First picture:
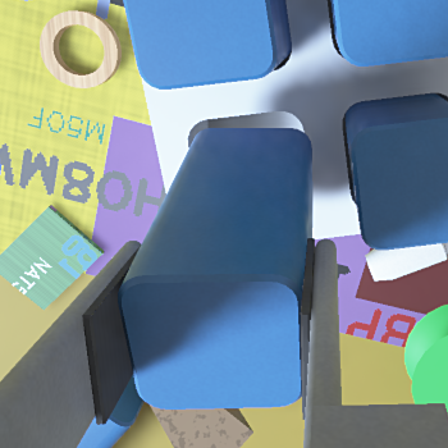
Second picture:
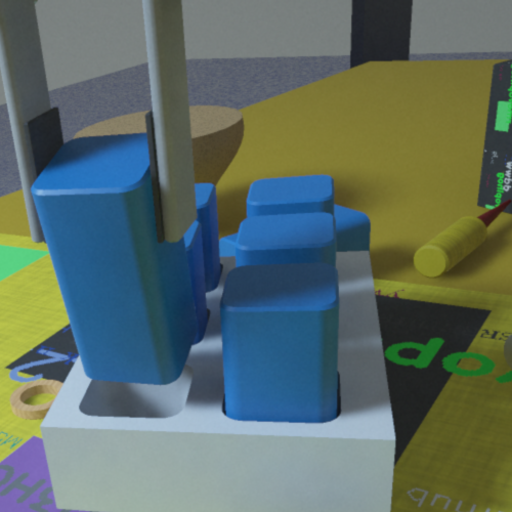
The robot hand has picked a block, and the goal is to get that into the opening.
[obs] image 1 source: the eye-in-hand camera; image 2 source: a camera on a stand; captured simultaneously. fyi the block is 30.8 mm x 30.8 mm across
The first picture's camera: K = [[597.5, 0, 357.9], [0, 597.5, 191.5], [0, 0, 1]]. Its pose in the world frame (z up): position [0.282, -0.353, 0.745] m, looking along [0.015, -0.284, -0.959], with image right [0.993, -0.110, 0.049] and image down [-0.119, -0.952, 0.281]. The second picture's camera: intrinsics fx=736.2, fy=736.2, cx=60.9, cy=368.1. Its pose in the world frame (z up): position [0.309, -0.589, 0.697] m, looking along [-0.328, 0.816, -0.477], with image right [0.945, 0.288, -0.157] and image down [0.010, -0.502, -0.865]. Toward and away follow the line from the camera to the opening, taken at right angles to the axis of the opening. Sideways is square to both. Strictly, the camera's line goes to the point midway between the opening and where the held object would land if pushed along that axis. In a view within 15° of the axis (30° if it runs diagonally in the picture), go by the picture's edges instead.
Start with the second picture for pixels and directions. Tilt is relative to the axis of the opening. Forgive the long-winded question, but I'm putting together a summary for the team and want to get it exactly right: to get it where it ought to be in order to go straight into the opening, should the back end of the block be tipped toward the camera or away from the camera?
Away
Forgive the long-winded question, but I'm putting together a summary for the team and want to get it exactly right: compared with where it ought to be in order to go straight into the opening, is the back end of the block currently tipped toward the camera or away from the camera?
Toward
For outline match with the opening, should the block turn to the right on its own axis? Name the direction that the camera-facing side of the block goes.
yes
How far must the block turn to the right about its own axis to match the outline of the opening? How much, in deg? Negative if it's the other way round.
+7
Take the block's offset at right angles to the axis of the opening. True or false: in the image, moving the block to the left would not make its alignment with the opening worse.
True
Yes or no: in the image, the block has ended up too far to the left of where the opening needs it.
No
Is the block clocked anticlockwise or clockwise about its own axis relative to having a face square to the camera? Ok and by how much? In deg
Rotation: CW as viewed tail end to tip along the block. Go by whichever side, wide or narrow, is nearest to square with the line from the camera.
clockwise, 25°
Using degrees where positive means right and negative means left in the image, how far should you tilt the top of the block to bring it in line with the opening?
4°
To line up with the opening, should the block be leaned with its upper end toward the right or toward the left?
Its upper end should be leaned toward the right.
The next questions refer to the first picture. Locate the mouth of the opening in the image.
[251, 171]
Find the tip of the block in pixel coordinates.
[255, 179]
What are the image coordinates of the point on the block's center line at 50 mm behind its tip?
[228, 296]
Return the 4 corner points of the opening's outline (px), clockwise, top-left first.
[183, 122], [300, 108], [315, 218], [205, 232]
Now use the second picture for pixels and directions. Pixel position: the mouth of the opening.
[137, 388]
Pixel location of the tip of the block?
[141, 351]
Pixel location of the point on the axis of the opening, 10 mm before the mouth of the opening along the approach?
[133, 361]
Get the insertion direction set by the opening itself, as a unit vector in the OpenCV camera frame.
[0.16, 0.86, 0.48]
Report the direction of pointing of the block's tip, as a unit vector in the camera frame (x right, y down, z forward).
[0.24, 0.74, 0.63]
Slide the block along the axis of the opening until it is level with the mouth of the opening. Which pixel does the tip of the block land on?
[146, 387]
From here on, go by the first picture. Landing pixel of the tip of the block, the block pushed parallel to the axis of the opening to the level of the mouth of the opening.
[260, 167]
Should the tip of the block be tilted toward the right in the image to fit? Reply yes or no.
yes
